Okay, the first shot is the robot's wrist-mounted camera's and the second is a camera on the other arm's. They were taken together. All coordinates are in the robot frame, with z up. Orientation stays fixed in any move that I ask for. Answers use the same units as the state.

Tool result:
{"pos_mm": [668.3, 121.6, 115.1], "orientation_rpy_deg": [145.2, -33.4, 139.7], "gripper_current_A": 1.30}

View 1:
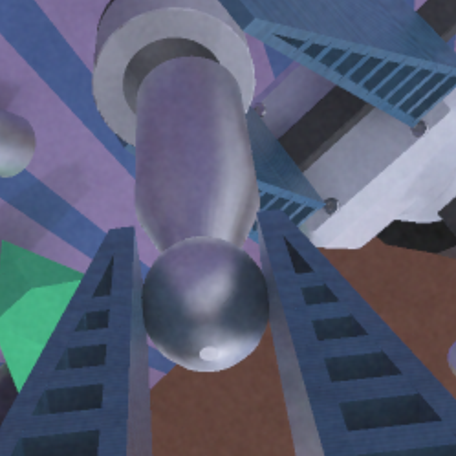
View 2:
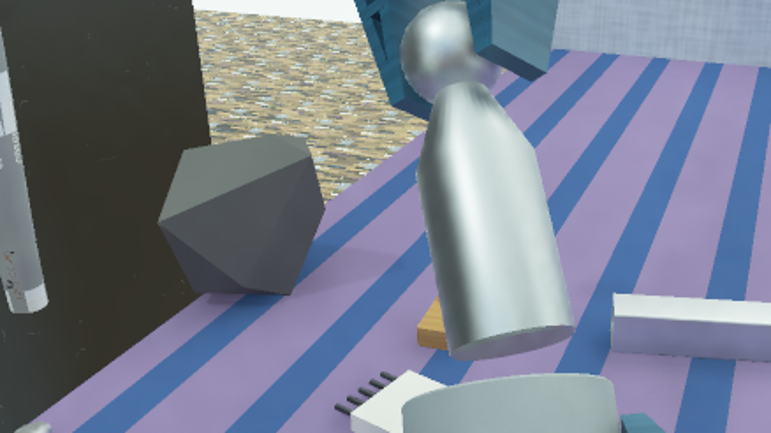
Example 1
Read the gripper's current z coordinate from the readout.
115.1

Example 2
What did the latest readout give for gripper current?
1.30 A
